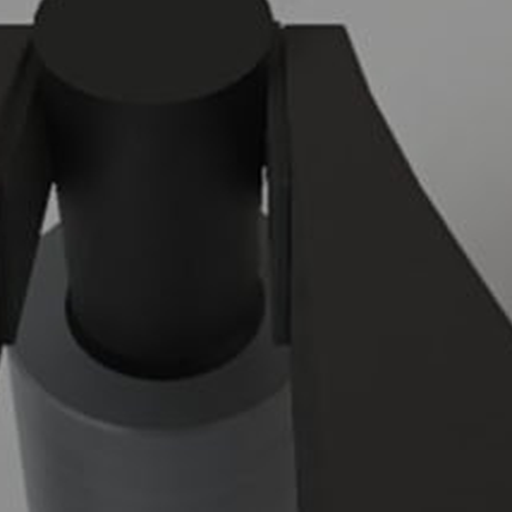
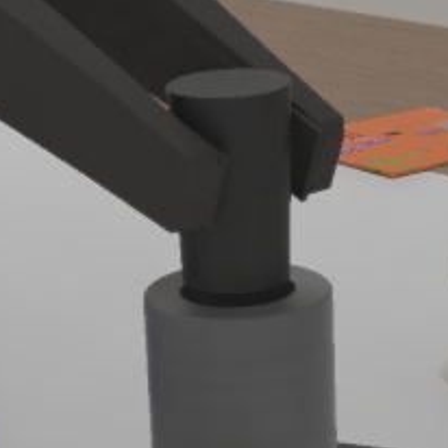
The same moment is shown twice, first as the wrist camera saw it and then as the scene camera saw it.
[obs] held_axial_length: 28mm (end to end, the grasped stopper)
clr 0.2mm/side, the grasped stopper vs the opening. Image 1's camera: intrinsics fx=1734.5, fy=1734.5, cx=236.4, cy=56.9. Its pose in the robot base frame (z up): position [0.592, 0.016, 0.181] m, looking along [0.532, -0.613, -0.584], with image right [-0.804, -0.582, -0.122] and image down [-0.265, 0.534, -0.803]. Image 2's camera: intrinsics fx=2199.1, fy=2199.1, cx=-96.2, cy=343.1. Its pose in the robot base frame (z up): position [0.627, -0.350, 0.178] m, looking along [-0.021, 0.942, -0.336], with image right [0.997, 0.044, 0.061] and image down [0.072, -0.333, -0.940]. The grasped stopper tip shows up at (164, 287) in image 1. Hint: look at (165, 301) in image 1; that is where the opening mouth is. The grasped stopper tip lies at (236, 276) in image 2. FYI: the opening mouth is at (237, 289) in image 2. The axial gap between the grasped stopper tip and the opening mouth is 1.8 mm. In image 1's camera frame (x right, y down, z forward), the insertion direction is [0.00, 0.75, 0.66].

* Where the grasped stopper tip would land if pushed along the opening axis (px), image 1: (164, 302)
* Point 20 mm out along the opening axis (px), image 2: (231, 150)
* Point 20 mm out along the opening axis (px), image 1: (157, 120)
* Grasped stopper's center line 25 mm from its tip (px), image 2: (229, 101)
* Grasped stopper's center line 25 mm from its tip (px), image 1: (154, 50)
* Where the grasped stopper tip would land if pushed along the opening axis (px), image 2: (236, 288)
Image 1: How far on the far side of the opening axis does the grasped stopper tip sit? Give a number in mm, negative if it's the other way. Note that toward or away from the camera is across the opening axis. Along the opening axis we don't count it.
-0.1
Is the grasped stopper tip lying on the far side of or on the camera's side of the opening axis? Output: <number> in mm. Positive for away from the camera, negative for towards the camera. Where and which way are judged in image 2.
+0.1
